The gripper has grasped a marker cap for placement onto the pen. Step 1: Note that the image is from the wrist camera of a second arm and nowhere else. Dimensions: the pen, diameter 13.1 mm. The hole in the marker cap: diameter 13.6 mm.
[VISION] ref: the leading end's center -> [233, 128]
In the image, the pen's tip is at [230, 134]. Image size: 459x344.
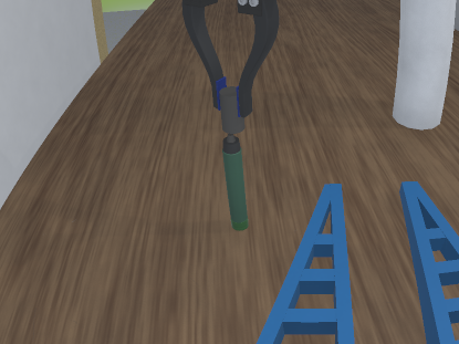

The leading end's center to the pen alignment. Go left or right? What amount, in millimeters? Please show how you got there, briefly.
Leading end at [233, 128], pen at [230, 134]
Gap along the axis ≈ 2.8 mm
Pushed straight on, it lands at [233, 131]
Its miss has a component of 3.5 px right
Scale that way ≈ 1.38 px/mm
Offset = 3.5 / 1.38 = 2.5 mm
Final answer: 2.5 mm left

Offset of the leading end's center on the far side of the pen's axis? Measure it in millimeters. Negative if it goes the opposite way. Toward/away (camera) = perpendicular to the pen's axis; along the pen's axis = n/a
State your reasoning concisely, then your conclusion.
Leading end at [233, 128], pen at [230, 134]
Gap along the axis ≈ 2.8 mm
Pushed straight on, it lands at [233, 131]
Its miss has a component of 2.6 px to the far side
Scale that way ≈ 0.73 px/mm
Offset = 2.6 / 0.73 = 3.6 mm
Final answer: 3.6

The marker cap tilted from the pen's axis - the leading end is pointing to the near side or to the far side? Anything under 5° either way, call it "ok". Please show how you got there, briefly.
Leading end at [233, 128]
20 mm back along its center line: [231, 103]
If it were straight, that would be at [231, 103]
The difference has a component of 0.2 px to the far side
At about 0.66 px/mm, that's 0.2 / 0.66 = 0.3 mm
Its back end leans asin(0.3 / 20) = 1° that way, so its leading end points to the near side
Final answer: ok

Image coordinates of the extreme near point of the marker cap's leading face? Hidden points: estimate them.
[234, 134]

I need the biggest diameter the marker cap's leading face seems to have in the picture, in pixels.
23

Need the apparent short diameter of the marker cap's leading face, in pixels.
11
